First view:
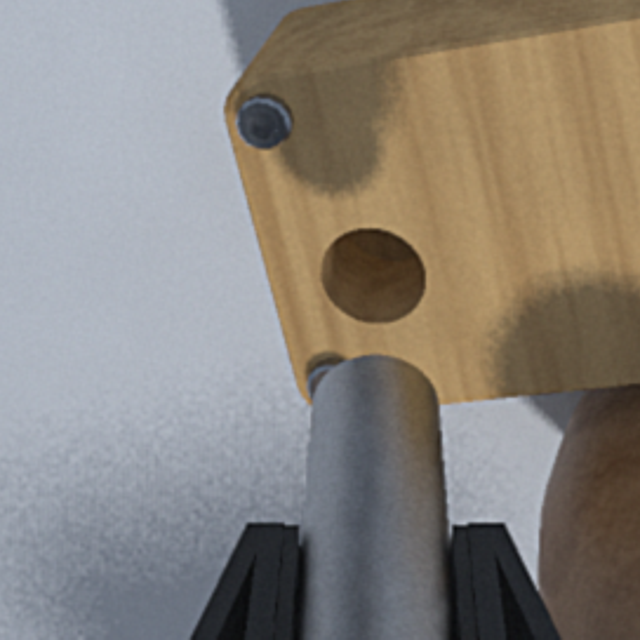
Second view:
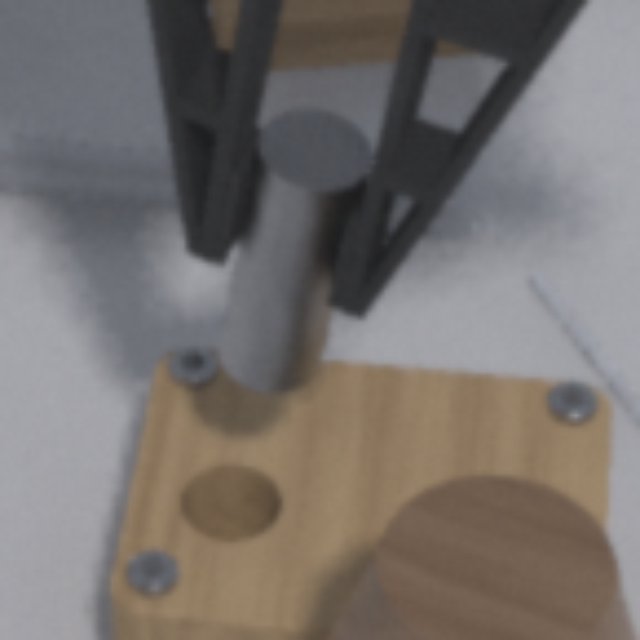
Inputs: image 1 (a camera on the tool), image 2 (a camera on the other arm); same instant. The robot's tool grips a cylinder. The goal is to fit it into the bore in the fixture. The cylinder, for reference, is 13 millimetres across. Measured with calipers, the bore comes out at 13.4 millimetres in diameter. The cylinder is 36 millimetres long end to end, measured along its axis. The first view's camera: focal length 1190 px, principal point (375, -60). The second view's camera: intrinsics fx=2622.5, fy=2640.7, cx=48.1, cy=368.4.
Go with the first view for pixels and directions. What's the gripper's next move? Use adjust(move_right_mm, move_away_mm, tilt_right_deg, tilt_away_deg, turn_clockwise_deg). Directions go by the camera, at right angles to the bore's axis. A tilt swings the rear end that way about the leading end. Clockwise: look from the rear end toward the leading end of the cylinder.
adjust(-4.2, 2.7, -9, 1, 0)
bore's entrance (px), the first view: (373, 276)
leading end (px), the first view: (375, 410)
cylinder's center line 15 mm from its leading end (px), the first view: (375, 518)
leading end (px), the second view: (270, 352)
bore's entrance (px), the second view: (231, 502)
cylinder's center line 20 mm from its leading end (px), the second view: (294, 243)
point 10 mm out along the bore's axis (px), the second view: (230, 451)
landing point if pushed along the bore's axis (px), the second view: (268, 503)
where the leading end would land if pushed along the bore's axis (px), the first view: (410, 267)

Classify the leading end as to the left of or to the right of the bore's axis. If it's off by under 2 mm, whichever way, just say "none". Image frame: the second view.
right

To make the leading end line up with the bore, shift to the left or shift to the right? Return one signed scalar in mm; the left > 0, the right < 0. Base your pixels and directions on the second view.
5.0
